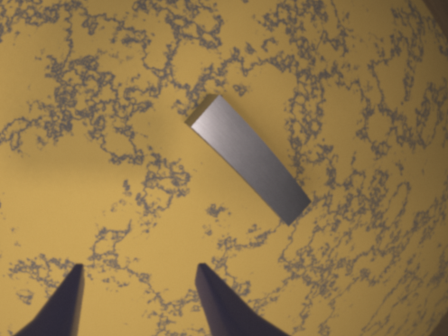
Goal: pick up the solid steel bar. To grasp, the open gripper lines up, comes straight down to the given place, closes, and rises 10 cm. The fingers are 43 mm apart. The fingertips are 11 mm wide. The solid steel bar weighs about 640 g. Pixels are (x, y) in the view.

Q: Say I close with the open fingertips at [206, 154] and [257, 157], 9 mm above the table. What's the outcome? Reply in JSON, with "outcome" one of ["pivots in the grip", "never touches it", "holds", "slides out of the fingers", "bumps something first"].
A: {"outcome": "bumps something first"}
